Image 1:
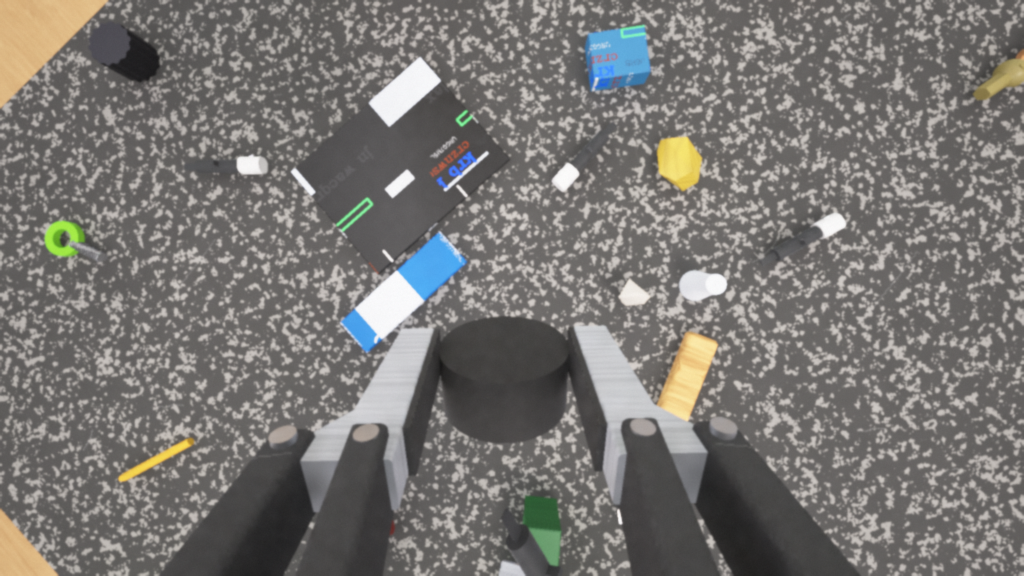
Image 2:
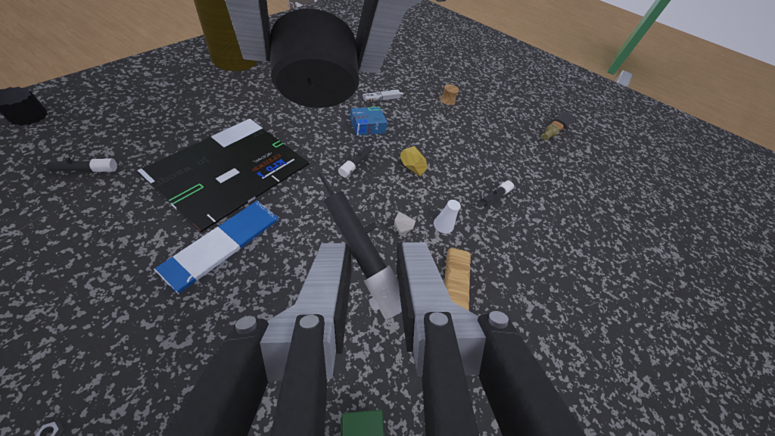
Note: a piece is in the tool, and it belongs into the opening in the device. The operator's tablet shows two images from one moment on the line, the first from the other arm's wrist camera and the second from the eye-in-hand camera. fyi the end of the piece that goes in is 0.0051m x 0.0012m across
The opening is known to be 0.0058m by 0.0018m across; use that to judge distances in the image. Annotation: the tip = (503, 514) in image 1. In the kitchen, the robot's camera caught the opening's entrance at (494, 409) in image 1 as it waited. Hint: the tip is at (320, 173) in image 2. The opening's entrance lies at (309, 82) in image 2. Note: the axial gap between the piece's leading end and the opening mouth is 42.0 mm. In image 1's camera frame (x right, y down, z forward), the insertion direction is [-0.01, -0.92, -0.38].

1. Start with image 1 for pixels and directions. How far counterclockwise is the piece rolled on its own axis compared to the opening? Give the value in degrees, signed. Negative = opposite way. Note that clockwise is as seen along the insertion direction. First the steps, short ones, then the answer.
Across its tip, its midline runs from (500, 521) to (506, 507)
Matched to the opening, that would run from (502, 521) to (505, 507)
So it's rolled about 12° counterclockwise
Answer: 12
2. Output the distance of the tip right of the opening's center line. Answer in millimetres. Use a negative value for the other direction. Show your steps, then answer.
Tip at (503, 514), opening at (494, 409)
Gap along the axis ≈ 42.0 mm
Pushed straight in, it lands at (502, 413)
Its miss has a component of 7.8 px right
Scale that way ≈ 3.34 px/mm
Offset = 7.8 / 3.34 = 2.3 mm
Answer: 2.3
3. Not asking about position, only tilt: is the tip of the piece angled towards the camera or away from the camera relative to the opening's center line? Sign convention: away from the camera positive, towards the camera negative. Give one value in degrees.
5
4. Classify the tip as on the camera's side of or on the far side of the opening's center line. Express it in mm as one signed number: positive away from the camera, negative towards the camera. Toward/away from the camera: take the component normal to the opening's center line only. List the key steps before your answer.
Image 1: tip at (503, 514), opening at (494, 409)
Image 2: tip at (320, 173), opening at (309, 82)
Let g be the gap along the axis, d the offset away from image 1's camera, and s the offset to the right in image 1
s ≈ 2.3 mm
In image 1 it looks 33.9 mm out along the axis: 0.78 g - 0.63 d + 0.01 s = 33.9
In image 2 it looks 32.9 mm out along the axis: 0.81 g + 0.59 d + 0.05 s = 32.9
Solving: g = 41.9 mm, d = -1.9 mm
Answer: -1.9
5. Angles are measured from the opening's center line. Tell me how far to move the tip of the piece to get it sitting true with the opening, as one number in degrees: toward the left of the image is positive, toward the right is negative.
-24°
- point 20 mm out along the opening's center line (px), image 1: (495, 460)
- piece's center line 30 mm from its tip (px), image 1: (539, 572)
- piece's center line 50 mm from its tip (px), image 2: (384, 285)
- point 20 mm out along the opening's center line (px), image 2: (311, 124)
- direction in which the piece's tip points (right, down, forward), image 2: [-0.50, -0.85, 0.13]
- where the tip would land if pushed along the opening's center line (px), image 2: (315, 79)
